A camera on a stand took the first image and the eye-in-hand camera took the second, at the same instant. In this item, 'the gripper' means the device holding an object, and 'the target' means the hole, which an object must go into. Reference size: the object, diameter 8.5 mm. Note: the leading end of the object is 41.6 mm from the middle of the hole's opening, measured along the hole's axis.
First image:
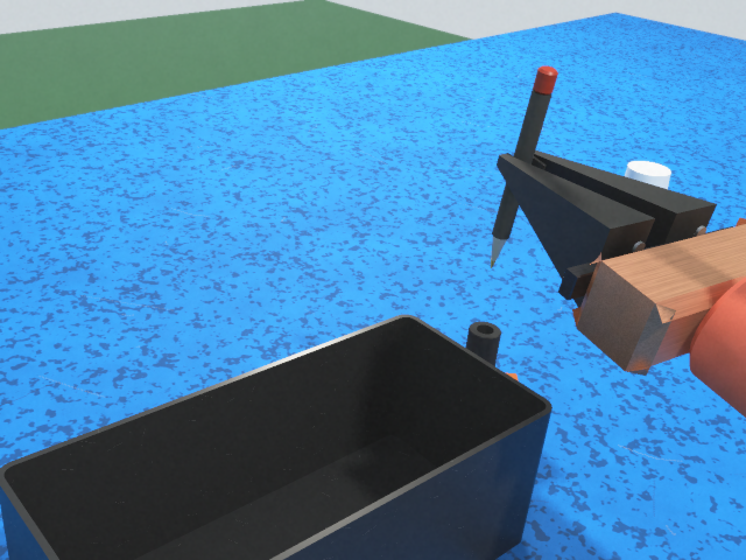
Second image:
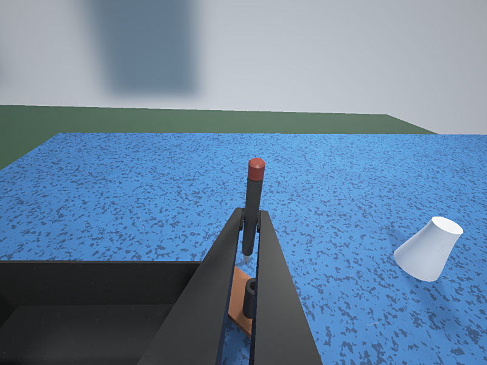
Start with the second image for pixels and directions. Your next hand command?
Tilt the object's top 8° further from the camera, pivoting on its leading end. Shift the object 10 mm to the right and 8 mm further from the camera. Then push it straight in.
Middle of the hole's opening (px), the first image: (485, 329)
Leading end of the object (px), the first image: (491, 267)
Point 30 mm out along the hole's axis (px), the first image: (494, 278)
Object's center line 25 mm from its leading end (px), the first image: (504, 223)
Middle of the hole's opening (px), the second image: (254, 285)
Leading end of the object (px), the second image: (245, 263)
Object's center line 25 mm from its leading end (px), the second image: (247, 246)
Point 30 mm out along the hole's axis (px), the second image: (257, 265)
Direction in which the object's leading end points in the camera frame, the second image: [-0.05, 0.76, 0.65]
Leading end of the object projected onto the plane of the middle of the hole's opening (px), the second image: (242, 292)
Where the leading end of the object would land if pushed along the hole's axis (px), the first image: (478, 341)
